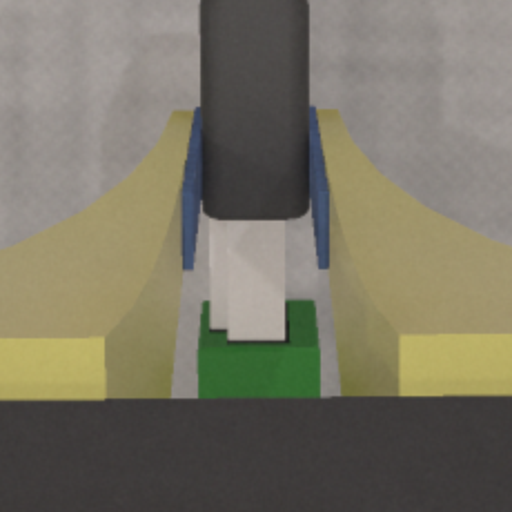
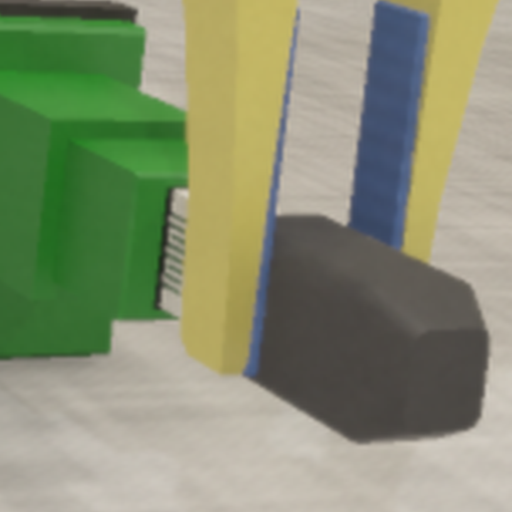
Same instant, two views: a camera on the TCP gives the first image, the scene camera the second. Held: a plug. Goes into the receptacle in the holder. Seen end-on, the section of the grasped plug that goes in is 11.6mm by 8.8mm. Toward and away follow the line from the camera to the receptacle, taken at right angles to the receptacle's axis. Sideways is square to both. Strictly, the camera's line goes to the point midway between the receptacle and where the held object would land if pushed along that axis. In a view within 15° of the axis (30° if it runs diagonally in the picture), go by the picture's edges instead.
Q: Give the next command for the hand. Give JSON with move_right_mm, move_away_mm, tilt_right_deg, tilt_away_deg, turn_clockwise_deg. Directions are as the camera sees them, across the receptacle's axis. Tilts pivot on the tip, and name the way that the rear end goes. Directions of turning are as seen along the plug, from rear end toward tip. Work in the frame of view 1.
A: {"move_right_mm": 0.2, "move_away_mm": 0.0, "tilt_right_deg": 0, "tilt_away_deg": 0, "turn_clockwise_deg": 0}
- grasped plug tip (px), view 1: (256, 321)
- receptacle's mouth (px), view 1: (258, 322)
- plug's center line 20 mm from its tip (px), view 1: (255, 161)
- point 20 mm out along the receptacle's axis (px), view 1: (257, 162)
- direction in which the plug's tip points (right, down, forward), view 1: [0.01, 0.99, 0.14]
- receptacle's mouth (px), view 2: (193, 247)
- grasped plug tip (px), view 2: (196, 247)
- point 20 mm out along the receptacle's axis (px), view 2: (293, 300)
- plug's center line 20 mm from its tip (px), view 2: (295, 300)
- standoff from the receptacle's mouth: 0.2 mm
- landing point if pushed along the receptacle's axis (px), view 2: (195, 247)
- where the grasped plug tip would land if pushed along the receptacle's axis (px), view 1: (256, 322)
